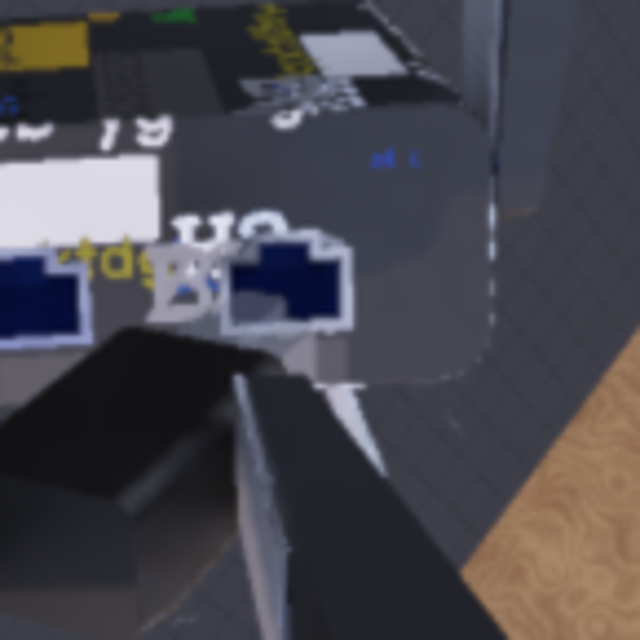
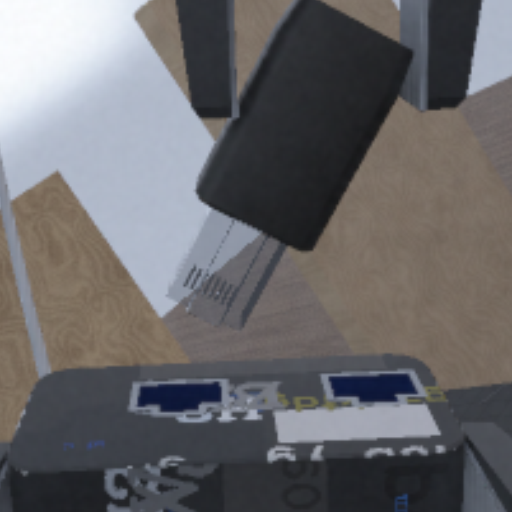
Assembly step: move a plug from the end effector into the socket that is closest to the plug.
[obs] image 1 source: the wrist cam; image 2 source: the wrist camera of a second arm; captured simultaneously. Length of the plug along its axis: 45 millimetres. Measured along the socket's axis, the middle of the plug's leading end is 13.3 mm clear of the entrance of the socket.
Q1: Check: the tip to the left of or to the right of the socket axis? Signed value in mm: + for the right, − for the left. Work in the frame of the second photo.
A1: 4.2
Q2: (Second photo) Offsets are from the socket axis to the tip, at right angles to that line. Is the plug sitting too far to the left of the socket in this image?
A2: No
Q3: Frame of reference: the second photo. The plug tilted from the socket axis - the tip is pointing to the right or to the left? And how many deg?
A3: left, 29°
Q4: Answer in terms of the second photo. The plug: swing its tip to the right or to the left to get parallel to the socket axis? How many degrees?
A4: right, 29°
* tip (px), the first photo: [262, 344]
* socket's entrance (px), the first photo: [285, 291]
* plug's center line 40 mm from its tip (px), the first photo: [71, 526]
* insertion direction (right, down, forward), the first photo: [-0.02, -0.25, 0.97]
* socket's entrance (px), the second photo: [179, 394]
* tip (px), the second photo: [203, 307]
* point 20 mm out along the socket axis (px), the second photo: [172, 264]
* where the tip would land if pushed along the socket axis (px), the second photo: [208, 392]
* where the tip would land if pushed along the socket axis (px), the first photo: [247, 295]
